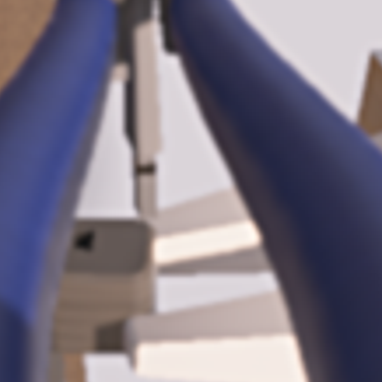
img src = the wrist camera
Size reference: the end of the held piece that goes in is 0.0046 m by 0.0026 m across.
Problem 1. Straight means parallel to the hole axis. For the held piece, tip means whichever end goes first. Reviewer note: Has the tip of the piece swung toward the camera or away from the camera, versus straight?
The tip has swung 3° toward the camera.
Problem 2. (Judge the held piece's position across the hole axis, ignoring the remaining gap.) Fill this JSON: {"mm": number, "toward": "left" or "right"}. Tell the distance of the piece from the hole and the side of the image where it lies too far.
{"mm": 9.3, "toward": "right"}
